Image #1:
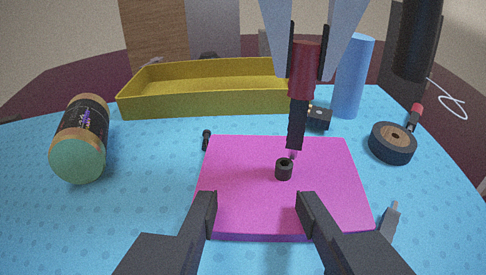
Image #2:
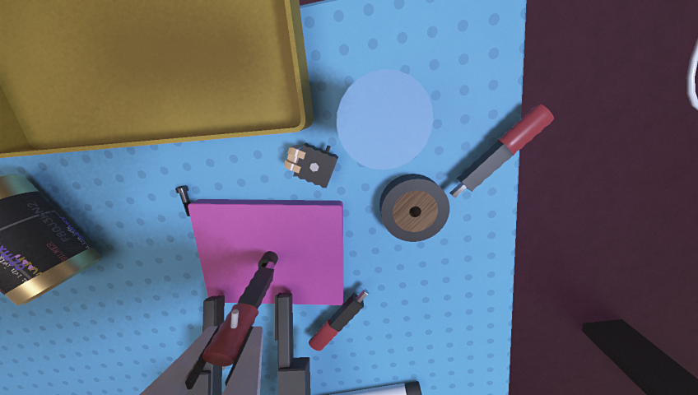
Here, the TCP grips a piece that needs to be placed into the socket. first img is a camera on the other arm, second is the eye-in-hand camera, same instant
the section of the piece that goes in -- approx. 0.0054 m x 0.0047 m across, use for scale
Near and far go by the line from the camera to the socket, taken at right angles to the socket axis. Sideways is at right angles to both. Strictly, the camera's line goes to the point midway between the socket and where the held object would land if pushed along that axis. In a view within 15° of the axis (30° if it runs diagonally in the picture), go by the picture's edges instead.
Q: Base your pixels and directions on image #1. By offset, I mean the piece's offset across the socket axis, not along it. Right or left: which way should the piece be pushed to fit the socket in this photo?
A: It should be pushed to the left.

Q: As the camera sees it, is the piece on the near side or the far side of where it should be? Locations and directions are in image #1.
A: the far side

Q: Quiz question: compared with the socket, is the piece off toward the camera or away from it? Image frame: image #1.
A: Away from it

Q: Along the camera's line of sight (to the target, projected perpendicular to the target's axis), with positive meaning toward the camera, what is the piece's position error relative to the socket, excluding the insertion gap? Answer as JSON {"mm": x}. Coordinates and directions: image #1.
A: {"mm": -3.7}
